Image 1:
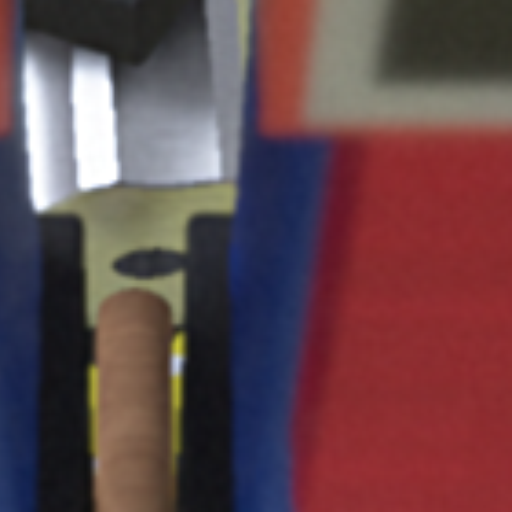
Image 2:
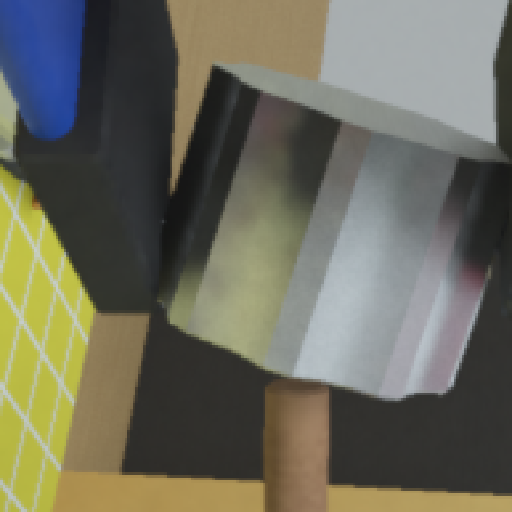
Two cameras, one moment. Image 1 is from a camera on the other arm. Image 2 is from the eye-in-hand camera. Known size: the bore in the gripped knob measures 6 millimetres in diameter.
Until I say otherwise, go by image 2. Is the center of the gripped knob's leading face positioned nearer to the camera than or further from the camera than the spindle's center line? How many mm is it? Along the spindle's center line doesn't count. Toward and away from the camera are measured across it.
Further, 1 mm
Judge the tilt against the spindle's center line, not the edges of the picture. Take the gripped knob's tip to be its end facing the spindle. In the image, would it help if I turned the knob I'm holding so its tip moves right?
Yes
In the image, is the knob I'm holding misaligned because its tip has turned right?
No
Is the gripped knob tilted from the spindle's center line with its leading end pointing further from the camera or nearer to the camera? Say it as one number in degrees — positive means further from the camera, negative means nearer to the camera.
4
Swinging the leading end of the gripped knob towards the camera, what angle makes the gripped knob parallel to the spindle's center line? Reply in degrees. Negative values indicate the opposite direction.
4
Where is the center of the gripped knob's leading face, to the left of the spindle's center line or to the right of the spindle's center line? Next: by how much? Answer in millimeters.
0 mm
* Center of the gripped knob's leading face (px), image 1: (150, 263)
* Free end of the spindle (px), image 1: (135, 308)
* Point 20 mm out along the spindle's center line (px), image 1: (135, 112)
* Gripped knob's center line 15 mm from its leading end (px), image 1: (137, 84)
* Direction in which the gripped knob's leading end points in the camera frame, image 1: [0.07, 0.98, -0.20]
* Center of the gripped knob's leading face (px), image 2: (298, 333)
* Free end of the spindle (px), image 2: (297, 384)
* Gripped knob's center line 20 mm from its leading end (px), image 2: (366, 122)
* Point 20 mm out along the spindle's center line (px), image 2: (300, 161)
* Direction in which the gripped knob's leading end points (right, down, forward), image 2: [-0.31, 0.94, 0.14]
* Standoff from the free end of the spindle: 4 mm
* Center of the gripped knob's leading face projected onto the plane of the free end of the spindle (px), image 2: (297, 381)
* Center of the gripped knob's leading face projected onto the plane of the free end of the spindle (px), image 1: (150, 308)
